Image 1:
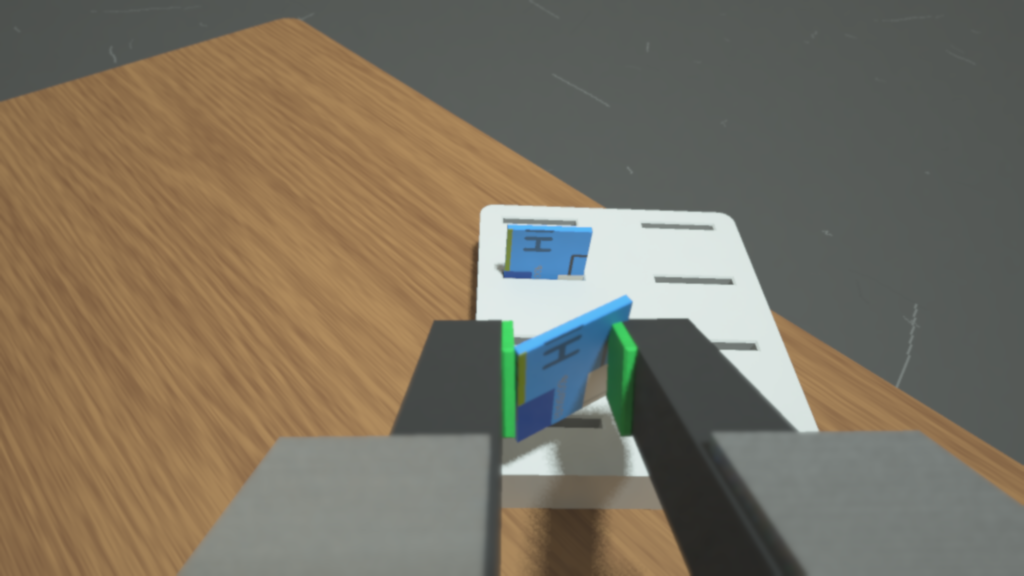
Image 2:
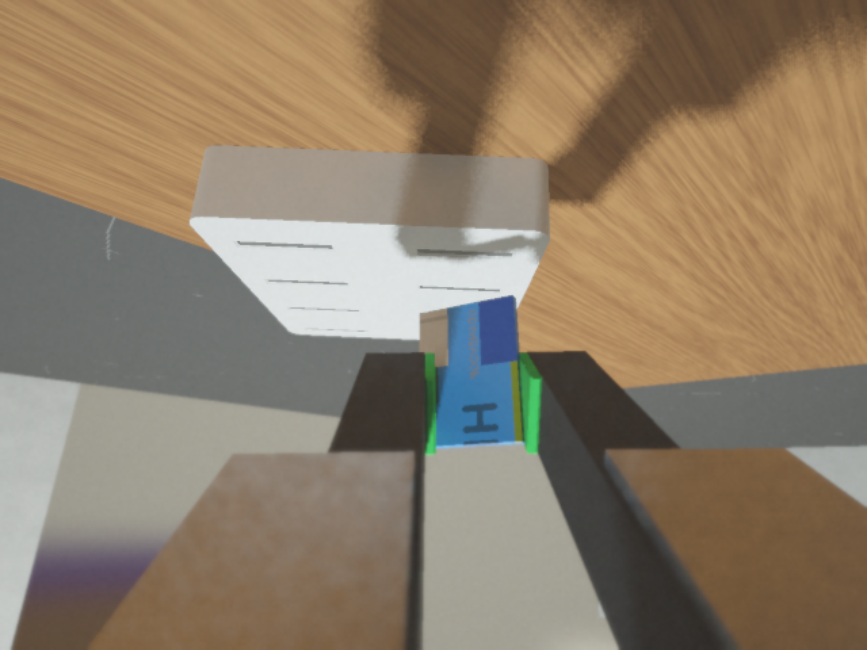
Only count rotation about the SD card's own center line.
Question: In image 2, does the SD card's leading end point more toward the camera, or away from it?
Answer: Away
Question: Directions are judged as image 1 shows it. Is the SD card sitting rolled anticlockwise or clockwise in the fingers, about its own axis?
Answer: Anticlockwise
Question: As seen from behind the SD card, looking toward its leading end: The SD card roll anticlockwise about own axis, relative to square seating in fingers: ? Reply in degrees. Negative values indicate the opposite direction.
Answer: 29.1
